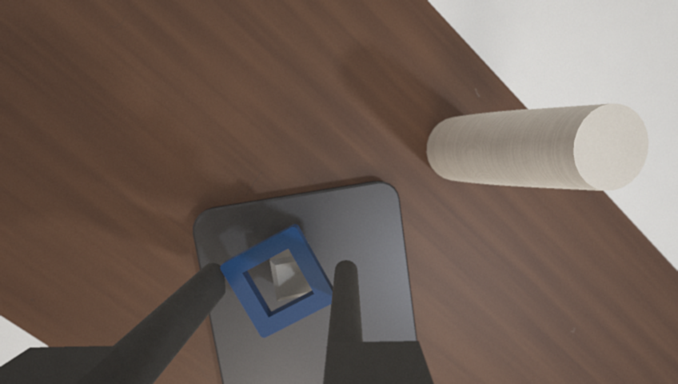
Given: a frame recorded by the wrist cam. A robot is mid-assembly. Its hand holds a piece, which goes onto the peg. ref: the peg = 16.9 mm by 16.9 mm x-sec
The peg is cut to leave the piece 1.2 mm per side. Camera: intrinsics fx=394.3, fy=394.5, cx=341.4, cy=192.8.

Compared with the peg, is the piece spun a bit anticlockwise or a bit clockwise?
anticlockwise
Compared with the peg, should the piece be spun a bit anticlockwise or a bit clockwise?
clockwise
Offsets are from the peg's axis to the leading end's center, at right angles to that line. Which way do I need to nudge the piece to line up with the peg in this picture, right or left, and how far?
Right, 5.3 mm
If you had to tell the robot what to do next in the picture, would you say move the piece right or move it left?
I'd say move it right.
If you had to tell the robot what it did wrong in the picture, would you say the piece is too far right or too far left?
I'd say it's too far left.
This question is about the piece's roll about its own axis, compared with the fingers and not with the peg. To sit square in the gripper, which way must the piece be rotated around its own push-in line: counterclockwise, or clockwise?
It must be rotated clockwise, by 27 degrees.
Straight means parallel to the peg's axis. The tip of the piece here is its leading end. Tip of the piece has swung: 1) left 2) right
2
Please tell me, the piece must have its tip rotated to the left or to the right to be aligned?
To the left.
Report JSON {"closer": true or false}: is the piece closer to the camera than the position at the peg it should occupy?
{"closer": true}
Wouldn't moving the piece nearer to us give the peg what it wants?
No
